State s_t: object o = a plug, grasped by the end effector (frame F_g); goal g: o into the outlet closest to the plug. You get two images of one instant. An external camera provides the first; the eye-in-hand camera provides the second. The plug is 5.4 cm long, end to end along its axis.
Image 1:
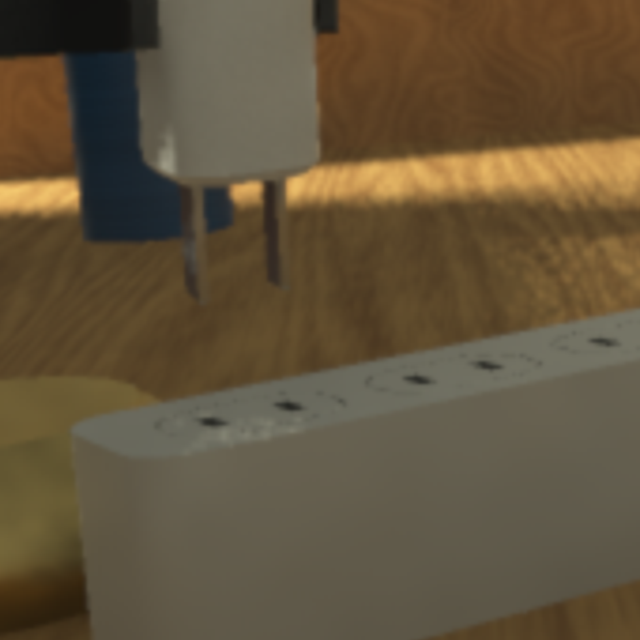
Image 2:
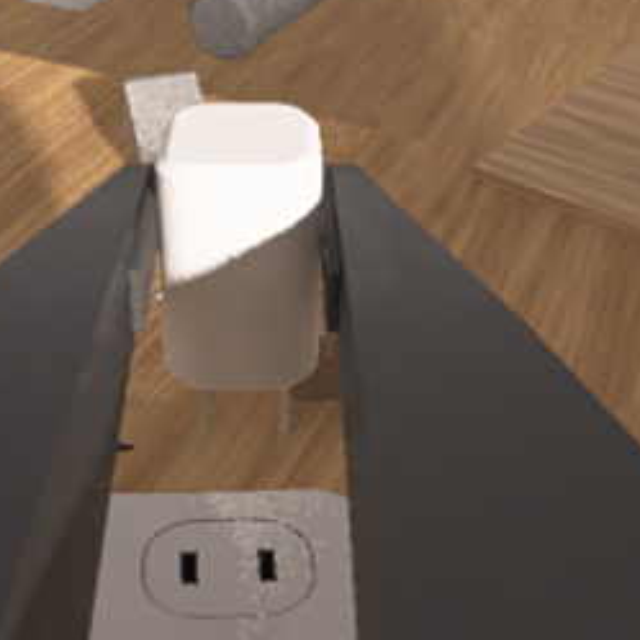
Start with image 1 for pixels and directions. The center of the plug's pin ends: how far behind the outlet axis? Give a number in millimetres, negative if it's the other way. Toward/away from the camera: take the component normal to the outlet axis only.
-8.0
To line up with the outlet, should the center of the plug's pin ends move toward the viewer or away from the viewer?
Away
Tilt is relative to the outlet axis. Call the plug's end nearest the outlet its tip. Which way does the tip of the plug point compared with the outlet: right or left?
Left
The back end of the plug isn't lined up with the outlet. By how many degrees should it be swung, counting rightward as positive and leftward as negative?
-2°
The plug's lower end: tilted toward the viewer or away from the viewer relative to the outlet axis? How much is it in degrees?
Away, 5°
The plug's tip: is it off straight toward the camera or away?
Away, by 5°.
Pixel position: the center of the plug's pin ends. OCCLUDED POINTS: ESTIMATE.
(238, 292)
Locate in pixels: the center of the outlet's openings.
(250, 414)
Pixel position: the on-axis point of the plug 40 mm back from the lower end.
(223, 29)
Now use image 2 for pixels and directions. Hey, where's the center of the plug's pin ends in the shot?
(244, 446)
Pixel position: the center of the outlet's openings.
(228, 566)
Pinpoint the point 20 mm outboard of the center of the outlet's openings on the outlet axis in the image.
(226, 480)
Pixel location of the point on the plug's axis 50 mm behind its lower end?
(239, 159)
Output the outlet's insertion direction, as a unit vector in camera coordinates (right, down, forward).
[-0.01, 0.93, 0.38]
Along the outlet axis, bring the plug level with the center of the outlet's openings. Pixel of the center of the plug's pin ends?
(244, 534)
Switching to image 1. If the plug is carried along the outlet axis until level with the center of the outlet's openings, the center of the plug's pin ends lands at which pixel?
(251, 425)
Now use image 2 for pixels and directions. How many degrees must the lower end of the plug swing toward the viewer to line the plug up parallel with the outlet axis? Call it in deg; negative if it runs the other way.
-5
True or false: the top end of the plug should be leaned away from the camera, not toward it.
False
